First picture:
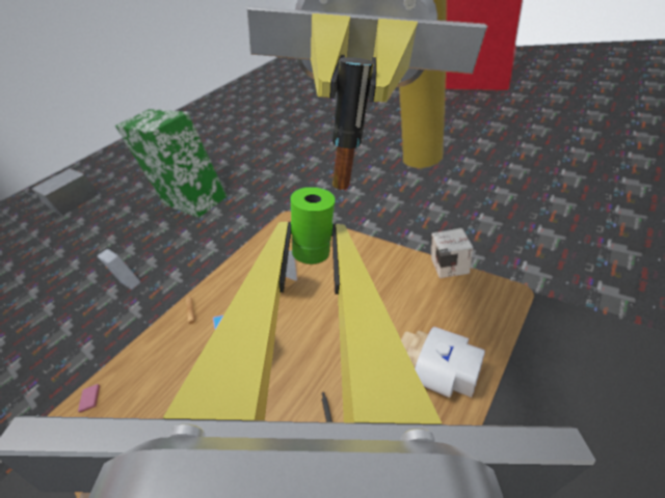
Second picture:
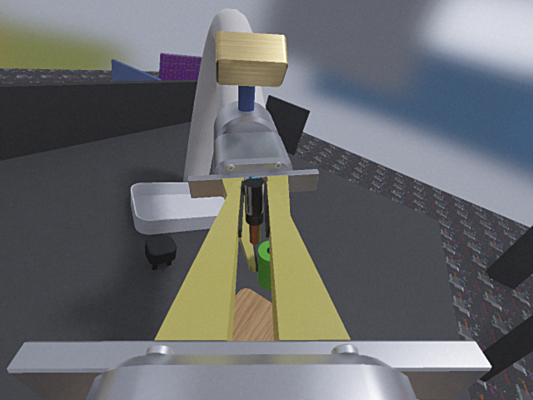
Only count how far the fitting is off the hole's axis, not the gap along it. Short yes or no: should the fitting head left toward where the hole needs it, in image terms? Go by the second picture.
No
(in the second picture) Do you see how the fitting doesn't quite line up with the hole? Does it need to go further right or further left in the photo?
It needs to go further right.
